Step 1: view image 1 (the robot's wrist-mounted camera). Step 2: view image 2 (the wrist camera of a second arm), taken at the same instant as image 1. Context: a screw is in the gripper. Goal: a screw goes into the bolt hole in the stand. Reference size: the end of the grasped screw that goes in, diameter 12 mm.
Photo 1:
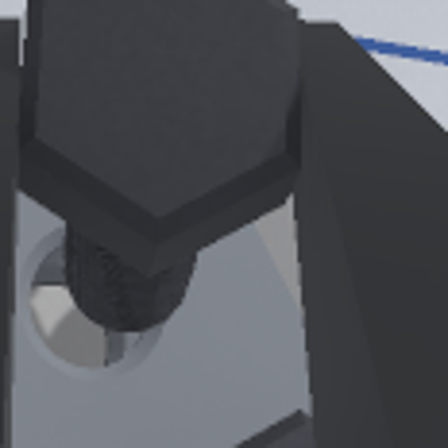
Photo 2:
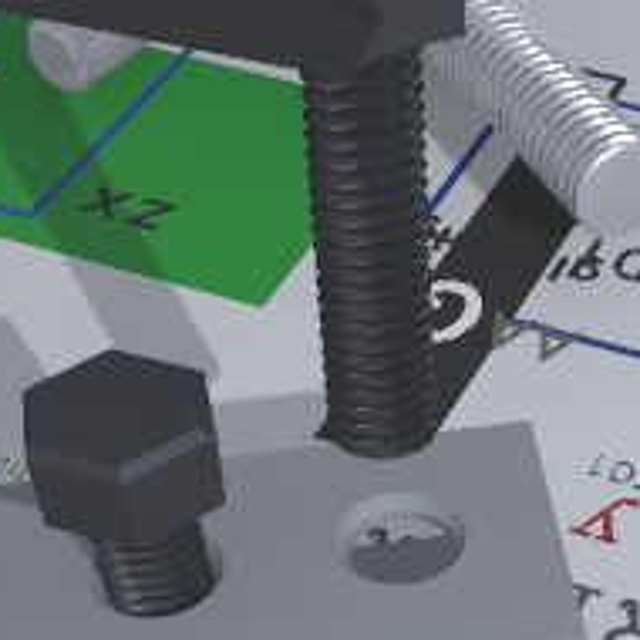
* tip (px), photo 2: (382, 434)
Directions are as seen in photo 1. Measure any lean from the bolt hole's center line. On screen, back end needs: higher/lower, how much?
Higher, 2°
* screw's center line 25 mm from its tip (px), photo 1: (139, 193)
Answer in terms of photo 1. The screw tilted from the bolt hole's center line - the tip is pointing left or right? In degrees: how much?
11 degrees right
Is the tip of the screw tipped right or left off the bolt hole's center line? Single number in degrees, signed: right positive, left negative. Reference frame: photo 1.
11
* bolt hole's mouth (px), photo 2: (400, 538)
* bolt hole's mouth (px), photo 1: (92, 298)
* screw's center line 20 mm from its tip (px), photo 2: (372, 260)
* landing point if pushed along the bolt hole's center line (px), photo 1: (89, 306)
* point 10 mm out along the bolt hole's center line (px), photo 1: (116, 272)
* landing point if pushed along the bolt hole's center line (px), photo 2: (394, 535)
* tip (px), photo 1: (126, 267)
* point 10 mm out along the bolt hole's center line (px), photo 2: (392, 472)
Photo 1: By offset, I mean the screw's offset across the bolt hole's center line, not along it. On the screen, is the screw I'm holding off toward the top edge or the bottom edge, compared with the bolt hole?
bottom
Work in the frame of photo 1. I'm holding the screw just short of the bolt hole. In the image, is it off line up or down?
down
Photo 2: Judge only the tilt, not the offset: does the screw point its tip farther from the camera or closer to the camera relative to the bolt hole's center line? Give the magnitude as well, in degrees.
11 degrees closer
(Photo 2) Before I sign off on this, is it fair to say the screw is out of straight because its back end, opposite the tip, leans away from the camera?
Yes
